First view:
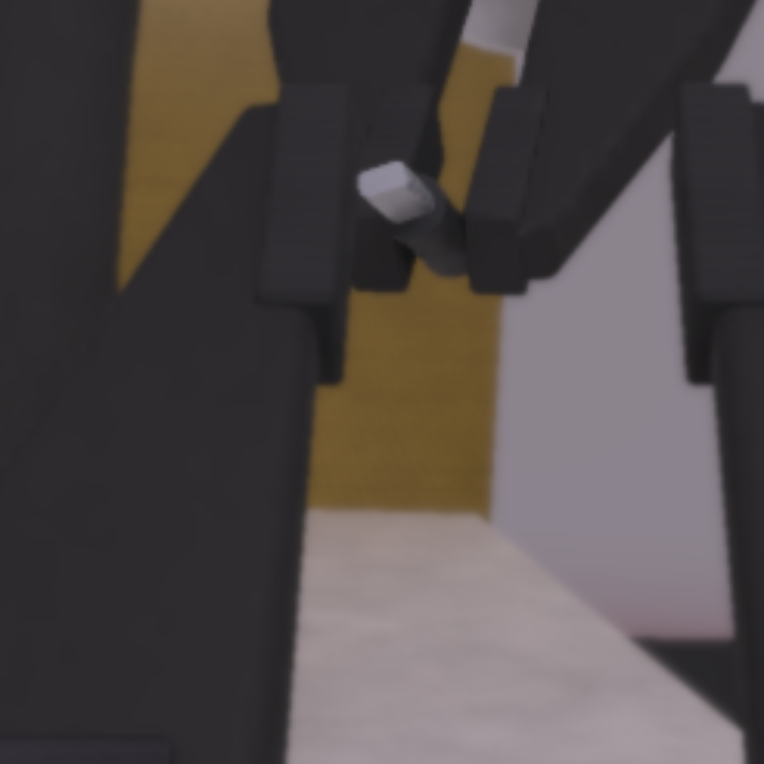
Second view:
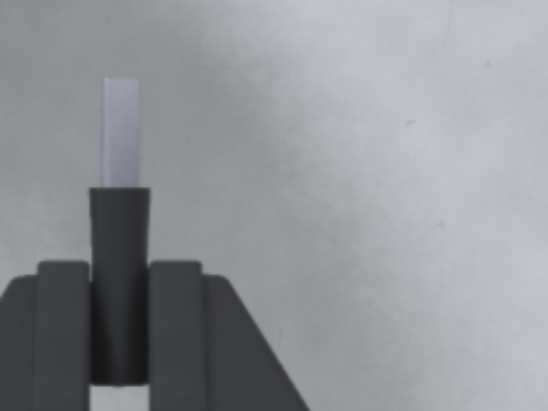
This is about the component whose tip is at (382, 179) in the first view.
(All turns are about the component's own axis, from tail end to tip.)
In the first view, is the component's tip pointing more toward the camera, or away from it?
toward
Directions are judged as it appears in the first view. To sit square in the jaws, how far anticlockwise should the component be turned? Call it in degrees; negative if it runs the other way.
-20
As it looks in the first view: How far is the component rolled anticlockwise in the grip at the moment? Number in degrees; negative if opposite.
20
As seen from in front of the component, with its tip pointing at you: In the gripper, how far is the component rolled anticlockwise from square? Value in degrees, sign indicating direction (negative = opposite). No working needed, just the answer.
20
